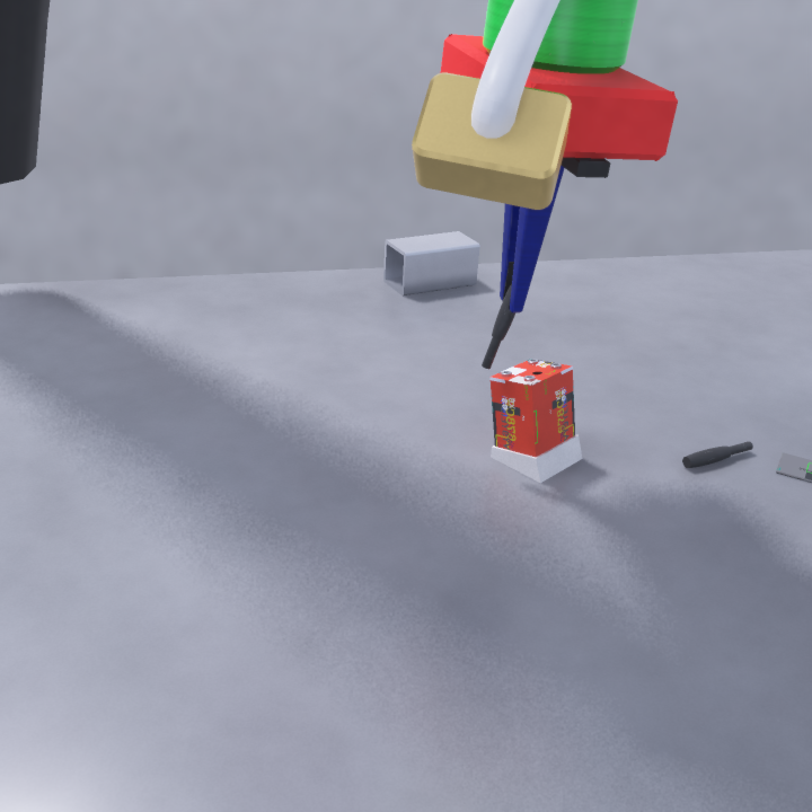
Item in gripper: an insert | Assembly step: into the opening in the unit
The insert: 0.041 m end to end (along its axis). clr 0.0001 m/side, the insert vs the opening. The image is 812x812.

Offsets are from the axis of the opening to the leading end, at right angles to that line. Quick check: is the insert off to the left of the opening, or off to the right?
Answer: It's off to the left.
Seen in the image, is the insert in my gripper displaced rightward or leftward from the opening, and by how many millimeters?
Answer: Leftward, 23 mm
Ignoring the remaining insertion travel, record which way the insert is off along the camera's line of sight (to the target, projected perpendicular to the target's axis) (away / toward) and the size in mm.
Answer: Toward, 10 mm
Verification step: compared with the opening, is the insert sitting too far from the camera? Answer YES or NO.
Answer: NO
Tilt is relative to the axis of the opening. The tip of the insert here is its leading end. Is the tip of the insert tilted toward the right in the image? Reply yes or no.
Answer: no
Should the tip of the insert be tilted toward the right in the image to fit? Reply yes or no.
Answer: yes
